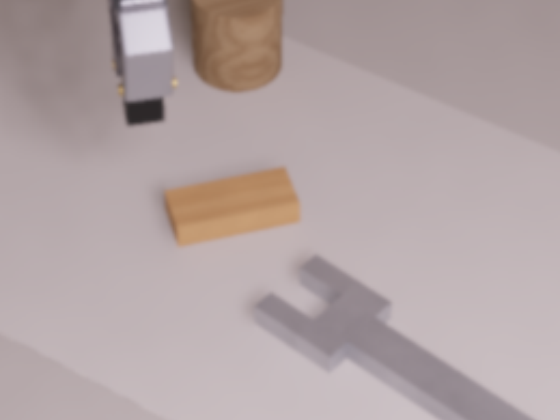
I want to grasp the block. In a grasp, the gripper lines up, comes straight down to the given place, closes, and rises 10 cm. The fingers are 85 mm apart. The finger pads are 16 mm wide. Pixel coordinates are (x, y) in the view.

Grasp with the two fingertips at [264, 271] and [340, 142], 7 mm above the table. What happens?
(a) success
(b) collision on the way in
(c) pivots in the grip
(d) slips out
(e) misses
d
